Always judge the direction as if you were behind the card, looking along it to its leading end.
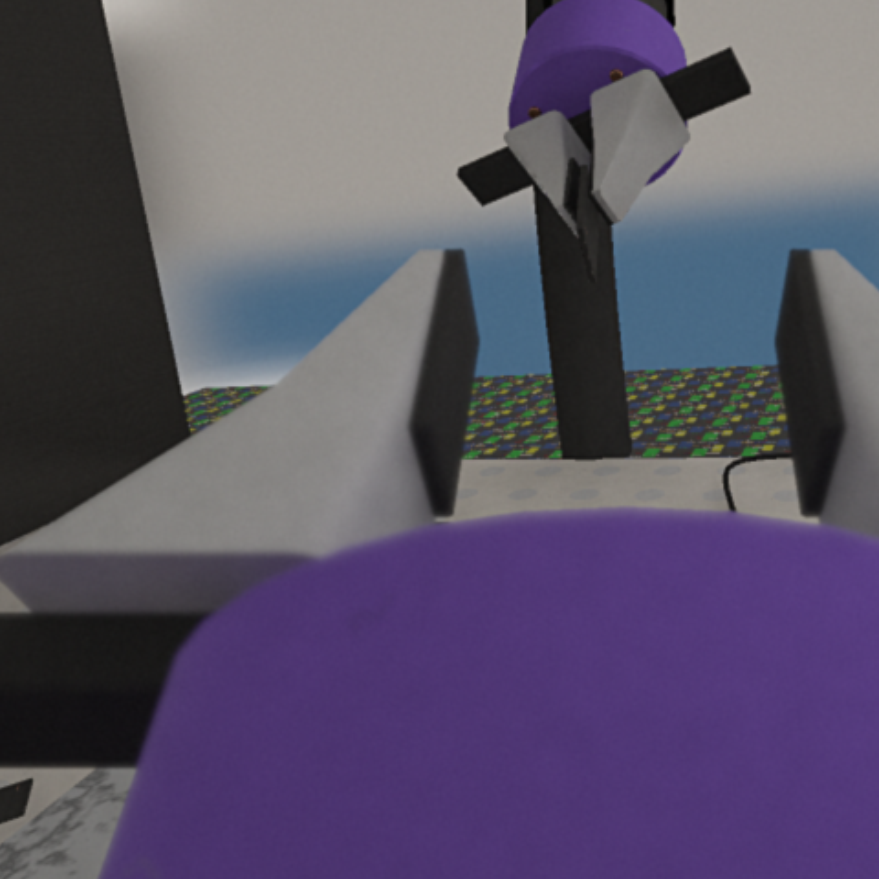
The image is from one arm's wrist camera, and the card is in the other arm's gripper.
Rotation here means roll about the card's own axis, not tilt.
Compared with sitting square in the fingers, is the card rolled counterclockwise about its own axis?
yes
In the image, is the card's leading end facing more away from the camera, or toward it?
toward
